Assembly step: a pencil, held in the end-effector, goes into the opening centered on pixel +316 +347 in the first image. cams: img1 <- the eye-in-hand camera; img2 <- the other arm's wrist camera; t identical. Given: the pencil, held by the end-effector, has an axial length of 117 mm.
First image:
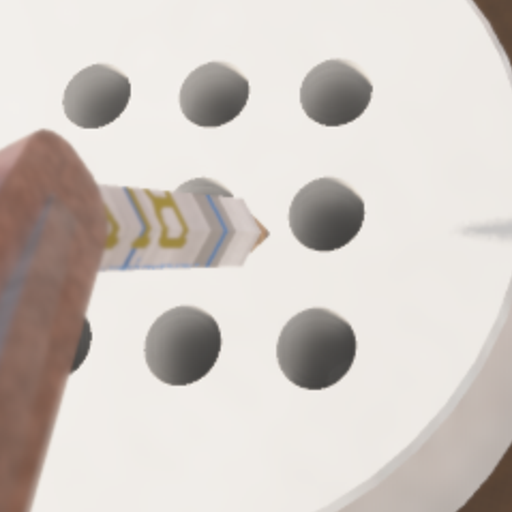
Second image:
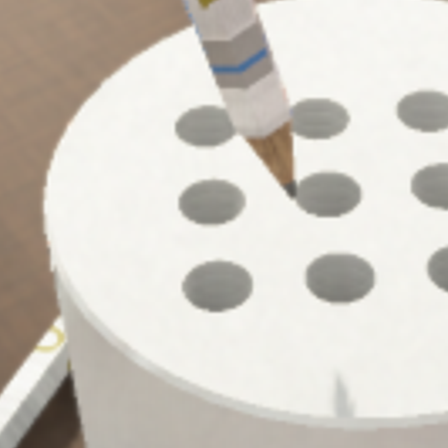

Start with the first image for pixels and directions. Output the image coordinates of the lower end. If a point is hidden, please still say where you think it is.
(266, 233)
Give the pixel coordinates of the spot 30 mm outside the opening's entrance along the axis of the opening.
(260, 285)
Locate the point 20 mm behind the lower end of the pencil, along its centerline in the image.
(205, 231)
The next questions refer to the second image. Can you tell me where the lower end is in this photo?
(293, 197)
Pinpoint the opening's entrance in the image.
(217, 285)
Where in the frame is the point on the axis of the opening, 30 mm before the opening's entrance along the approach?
(209, 123)
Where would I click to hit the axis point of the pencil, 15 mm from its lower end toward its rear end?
(261, 112)
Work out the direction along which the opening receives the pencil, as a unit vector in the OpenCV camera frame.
[0.06, 0.58, 0.81]
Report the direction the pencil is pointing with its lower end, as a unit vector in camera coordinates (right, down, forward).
[0.35, 0.61, 0.71]
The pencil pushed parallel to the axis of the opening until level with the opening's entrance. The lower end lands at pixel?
(293, 256)
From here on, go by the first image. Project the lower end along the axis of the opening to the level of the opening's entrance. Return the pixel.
(286, 260)
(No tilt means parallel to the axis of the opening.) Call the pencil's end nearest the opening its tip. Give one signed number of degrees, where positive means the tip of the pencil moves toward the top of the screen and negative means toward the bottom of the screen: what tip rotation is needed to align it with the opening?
-17
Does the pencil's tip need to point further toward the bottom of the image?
Yes
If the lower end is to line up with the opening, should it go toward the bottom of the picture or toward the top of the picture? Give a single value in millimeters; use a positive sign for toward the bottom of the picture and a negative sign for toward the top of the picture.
12.0
